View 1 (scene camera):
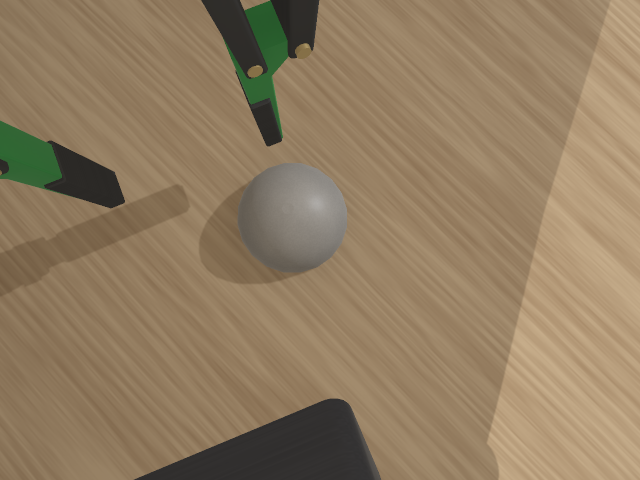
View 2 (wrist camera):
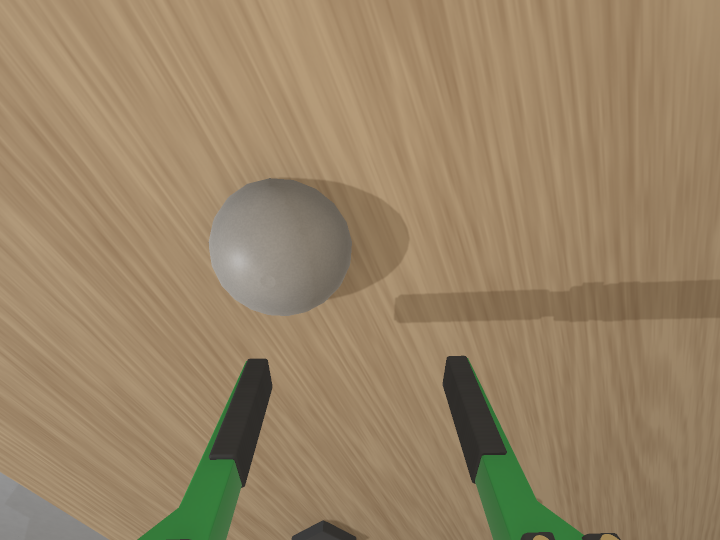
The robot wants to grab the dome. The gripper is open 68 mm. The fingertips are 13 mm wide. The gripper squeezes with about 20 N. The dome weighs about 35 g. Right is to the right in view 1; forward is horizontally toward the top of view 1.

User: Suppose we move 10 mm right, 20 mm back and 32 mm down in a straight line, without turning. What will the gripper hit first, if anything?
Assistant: The dome
